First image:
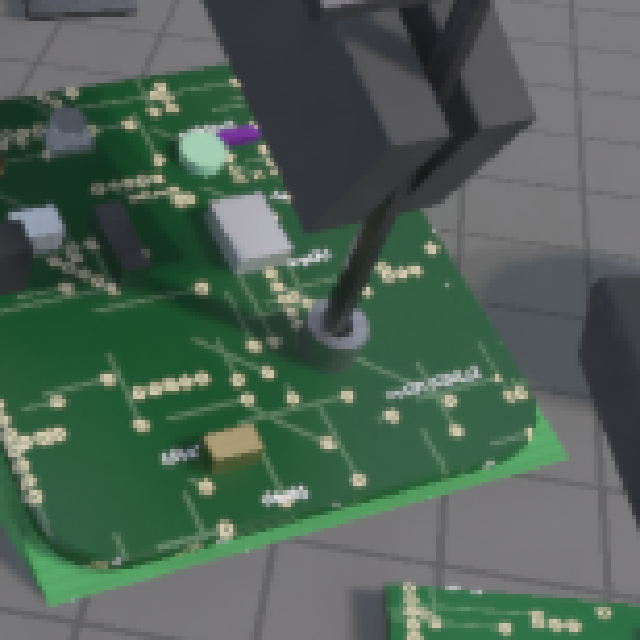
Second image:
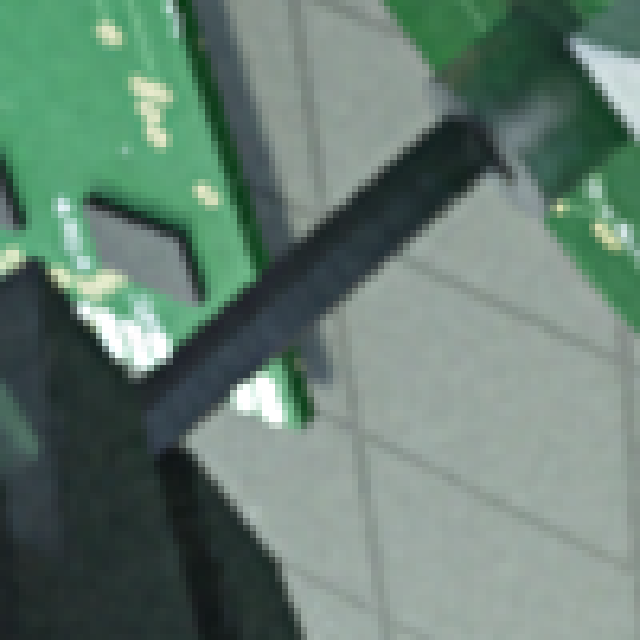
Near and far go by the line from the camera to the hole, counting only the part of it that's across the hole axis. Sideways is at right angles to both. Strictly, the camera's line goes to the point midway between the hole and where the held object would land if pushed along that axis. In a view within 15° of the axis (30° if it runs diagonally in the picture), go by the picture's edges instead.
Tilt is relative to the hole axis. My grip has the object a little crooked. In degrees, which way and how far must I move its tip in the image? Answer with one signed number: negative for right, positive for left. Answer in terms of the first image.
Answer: 1.9°
